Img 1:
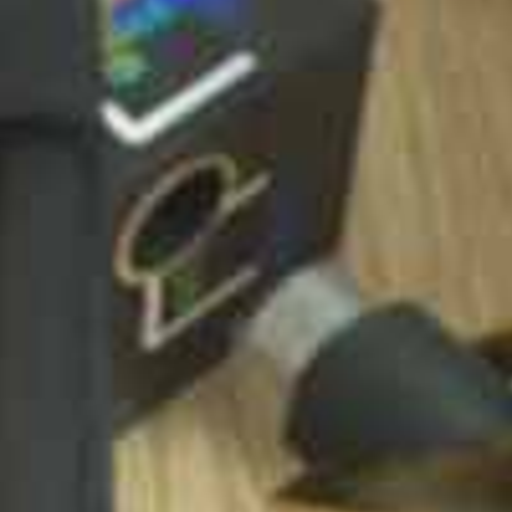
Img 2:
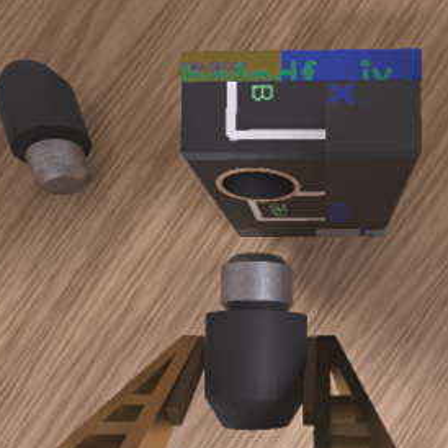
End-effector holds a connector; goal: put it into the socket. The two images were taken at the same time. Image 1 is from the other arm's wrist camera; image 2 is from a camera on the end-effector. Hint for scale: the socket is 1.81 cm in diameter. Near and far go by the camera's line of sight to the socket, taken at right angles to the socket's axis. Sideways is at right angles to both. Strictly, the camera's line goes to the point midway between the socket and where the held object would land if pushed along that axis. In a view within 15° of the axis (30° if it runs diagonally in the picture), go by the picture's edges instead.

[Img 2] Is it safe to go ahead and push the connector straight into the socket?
Yes. It's lined up and straight, so slide it straight in.
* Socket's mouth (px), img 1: (176, 220)
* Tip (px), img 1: (272, 306)
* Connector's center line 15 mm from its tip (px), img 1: (357, 382)
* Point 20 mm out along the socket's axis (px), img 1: (284, 315)
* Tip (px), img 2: (257, 258)
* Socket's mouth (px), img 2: (258, 186)
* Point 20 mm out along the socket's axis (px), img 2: (257, 266)
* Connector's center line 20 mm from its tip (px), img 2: (256, 340)
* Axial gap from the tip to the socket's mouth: 18 mm
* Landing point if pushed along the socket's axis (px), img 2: (258, 186)
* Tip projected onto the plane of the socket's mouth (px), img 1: (176, 220)
